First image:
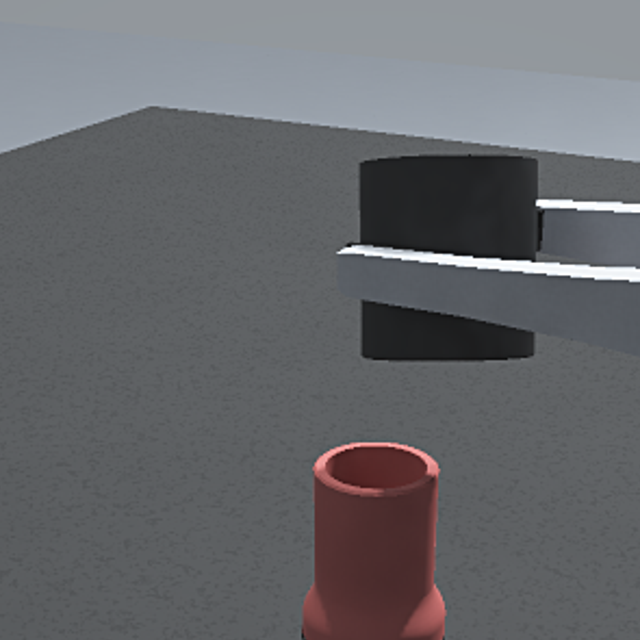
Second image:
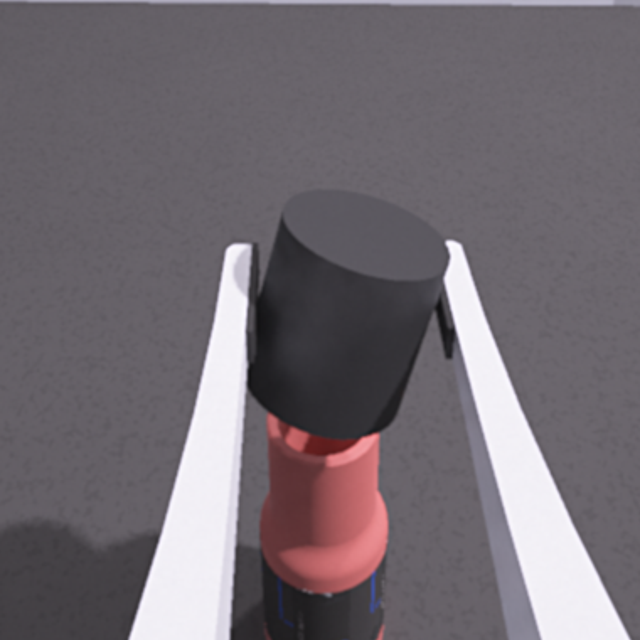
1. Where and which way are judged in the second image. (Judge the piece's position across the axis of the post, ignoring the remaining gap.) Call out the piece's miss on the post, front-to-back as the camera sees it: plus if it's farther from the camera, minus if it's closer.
-10.9 mm
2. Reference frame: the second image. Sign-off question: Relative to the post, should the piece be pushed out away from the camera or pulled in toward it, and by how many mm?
Out away from the camera, 10.9 mm
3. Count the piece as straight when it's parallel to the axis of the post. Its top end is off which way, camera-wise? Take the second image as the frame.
Away from the camera.
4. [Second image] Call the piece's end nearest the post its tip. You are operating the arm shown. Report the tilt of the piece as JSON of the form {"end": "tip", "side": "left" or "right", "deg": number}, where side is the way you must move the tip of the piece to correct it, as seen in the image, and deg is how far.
{"end": "tip", "side": "right", "deg": 15}
